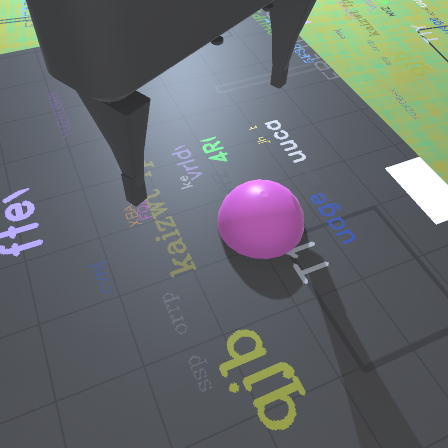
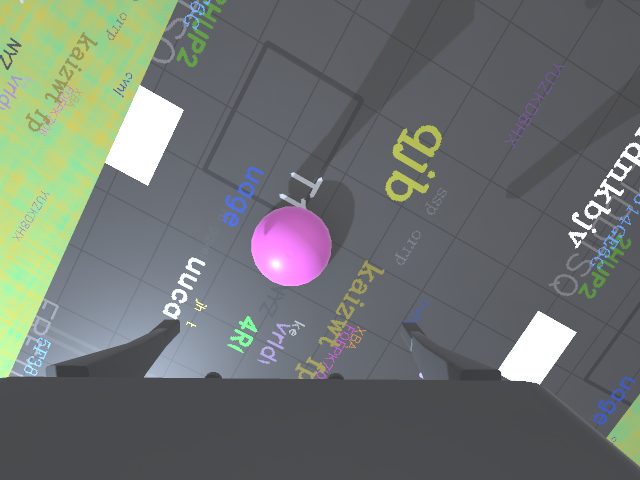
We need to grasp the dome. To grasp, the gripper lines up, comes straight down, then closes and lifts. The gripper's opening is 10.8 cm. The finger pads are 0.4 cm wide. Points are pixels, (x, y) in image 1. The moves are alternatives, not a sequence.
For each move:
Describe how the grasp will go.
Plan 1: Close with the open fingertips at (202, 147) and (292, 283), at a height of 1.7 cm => It slips out of the fingers as they lift.
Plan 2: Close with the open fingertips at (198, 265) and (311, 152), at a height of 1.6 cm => It slips out of the fingers as they lift.
